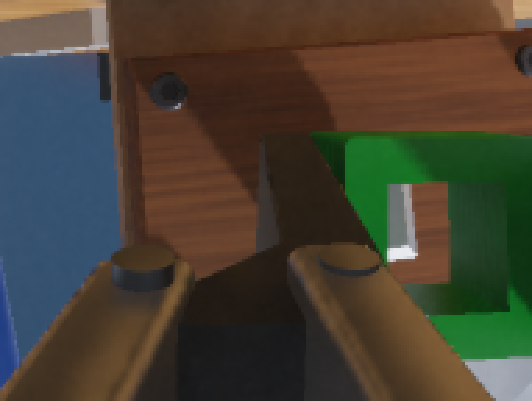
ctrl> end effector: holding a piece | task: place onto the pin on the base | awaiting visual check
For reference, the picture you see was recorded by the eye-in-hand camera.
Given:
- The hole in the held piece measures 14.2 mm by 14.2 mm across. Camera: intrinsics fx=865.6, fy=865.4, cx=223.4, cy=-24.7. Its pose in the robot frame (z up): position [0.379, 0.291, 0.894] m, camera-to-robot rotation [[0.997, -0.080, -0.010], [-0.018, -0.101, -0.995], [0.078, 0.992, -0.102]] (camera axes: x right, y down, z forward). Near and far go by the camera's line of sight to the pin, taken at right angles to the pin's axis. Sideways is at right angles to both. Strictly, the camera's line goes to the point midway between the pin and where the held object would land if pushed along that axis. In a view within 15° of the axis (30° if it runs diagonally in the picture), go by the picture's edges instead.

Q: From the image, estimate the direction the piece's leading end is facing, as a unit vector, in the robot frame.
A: [-0.23, -0.97, 0.00]

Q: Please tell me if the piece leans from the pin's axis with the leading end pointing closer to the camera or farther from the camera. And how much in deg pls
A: 0 degrees

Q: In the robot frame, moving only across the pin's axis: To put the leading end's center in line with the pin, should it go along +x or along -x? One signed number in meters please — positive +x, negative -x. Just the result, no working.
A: -0.0005

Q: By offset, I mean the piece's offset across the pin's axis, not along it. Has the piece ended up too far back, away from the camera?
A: Yes

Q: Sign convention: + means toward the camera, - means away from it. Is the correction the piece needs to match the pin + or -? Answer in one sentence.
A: The correction is +.

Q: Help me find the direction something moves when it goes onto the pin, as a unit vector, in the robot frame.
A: [-0.23, -0.97, 0.00]

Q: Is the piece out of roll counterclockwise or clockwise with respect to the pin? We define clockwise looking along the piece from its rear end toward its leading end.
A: Clockwise

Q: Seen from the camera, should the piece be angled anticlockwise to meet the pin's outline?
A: Yes

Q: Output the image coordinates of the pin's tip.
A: (371, 214)

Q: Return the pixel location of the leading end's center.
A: (397, 226)

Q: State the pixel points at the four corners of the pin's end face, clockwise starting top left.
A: (334, 181), (401, 174), (408, 246), (341, 255)

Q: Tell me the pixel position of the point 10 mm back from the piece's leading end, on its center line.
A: (432, 241)

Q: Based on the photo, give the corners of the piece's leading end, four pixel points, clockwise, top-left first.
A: (305, 130), (482, 130), (487, 321), (306, 331)

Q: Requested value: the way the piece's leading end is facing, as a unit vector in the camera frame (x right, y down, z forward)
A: [-0.21, 0.12, 0.97]

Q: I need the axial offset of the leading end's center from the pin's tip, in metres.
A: 0.0072 m

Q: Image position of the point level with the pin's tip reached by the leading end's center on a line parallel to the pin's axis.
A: (376, 218)

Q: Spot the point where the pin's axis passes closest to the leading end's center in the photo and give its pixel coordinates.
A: (392, 222)

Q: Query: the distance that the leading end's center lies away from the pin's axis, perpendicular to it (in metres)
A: 0.0008 m
